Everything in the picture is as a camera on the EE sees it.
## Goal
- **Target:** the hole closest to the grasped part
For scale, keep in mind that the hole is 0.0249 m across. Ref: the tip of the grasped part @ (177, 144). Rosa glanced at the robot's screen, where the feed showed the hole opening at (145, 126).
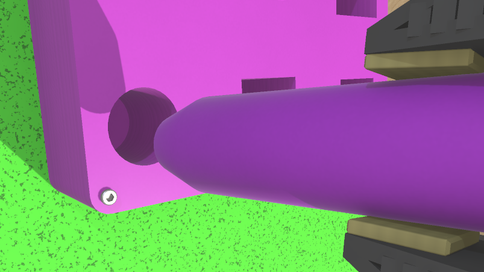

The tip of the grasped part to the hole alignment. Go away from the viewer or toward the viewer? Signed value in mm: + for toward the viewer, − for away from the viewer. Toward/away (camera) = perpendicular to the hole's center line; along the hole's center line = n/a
-1

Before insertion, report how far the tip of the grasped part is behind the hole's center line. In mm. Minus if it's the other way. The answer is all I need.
-1

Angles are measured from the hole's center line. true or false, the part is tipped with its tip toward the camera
true

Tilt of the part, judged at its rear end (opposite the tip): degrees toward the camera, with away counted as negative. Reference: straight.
-7°
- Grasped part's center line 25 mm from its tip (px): (241, 145)
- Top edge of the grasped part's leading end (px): (179, 116)
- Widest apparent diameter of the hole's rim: 78 px
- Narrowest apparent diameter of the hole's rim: 71 px
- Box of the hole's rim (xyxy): [107, 87, 179, 165]
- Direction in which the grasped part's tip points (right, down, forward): [-0.71, -0.05, 0.70]
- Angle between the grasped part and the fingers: 4 degrees
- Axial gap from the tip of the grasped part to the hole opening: 23 mm
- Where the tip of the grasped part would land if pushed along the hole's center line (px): (140, 138)
